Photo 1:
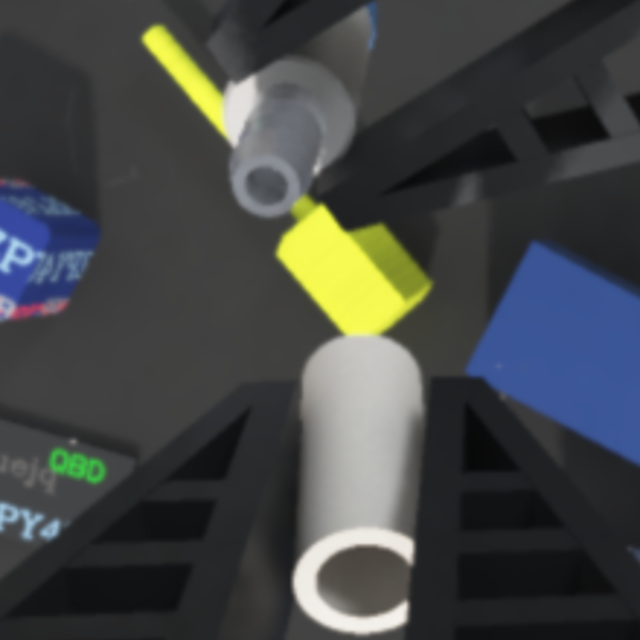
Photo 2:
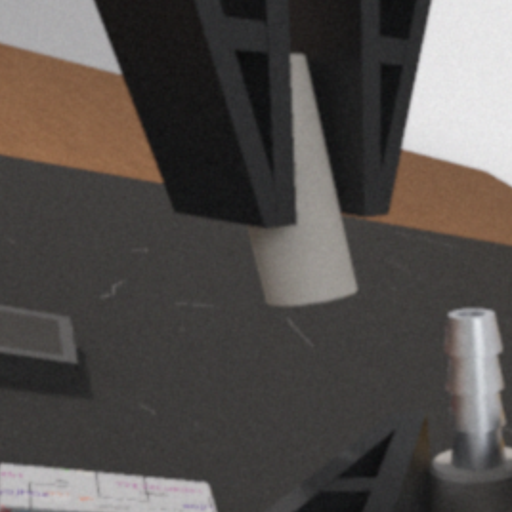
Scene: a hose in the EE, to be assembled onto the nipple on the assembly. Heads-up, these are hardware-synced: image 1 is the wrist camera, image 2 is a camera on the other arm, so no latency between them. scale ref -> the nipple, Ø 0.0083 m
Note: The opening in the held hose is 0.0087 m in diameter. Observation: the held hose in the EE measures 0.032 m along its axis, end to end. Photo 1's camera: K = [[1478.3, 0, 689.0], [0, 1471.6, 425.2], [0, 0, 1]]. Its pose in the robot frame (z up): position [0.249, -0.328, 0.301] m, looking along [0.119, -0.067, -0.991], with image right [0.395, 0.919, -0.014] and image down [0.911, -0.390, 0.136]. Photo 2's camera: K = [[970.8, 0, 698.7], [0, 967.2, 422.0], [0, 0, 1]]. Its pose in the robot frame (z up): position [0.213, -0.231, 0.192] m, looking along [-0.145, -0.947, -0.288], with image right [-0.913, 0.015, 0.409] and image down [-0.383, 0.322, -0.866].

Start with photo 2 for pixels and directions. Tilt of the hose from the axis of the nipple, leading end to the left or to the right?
right
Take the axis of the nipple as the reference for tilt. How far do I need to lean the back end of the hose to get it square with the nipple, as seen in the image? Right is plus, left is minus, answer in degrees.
7°
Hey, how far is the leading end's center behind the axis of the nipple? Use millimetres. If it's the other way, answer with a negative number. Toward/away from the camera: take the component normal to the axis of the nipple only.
7.9
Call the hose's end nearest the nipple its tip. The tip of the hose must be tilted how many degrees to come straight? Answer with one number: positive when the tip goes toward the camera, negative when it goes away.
-2°
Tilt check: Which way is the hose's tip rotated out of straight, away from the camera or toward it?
The tip is rotated 2° toward the camera.
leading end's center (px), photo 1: [362, 381]
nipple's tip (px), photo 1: [266, 185]
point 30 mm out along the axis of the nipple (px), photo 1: [226, 308]
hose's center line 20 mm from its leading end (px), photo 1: [364, 497]
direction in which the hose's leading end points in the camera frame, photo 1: [-0.18, -0.58, 0.80]
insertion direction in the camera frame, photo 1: [-0.14, -0.48, 0.87]
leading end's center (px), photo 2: [313, 298]
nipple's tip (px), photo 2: [471, 313]
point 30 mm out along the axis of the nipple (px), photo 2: [460, 92]
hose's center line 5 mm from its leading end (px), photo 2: [305, 263]
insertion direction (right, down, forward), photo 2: [-0.03, 0.95, 0.32]
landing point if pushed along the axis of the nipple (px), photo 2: [314, 308]
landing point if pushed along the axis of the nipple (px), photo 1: [362, 375]
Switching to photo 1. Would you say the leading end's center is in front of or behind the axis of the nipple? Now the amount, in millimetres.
18.5 mm behind
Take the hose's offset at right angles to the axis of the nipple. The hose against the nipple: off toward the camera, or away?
away
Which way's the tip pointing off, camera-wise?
Toward the camera.
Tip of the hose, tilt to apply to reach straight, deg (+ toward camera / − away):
-6°
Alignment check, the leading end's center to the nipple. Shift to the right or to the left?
left
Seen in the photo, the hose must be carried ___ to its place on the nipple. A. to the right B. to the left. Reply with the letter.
B
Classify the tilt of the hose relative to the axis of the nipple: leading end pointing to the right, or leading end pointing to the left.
left
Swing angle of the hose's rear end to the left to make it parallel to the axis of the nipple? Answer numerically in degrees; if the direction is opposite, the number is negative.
5
